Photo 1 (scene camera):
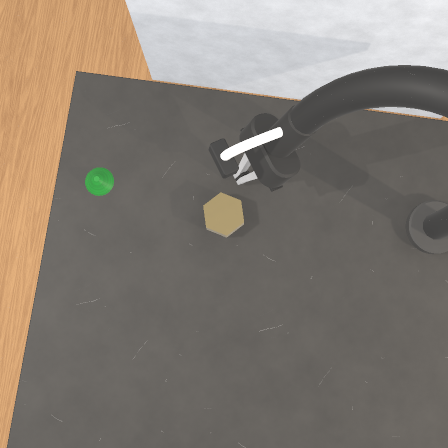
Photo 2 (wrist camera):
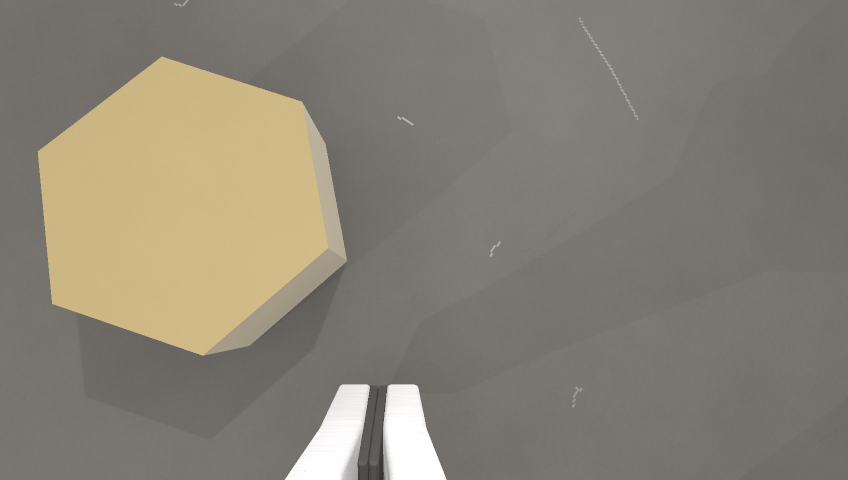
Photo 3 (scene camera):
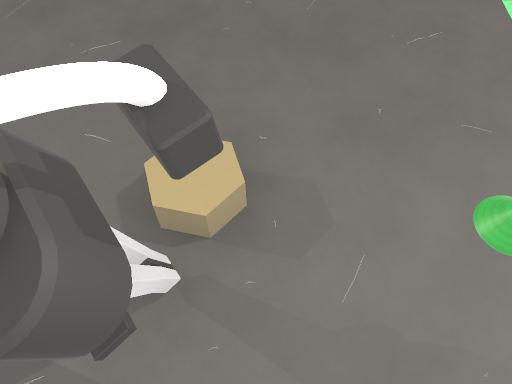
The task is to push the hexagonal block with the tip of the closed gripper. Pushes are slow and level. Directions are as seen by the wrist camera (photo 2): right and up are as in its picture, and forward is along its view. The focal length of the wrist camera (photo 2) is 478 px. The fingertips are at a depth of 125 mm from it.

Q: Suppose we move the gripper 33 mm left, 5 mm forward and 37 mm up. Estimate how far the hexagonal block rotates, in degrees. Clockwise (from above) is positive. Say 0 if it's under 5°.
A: 0
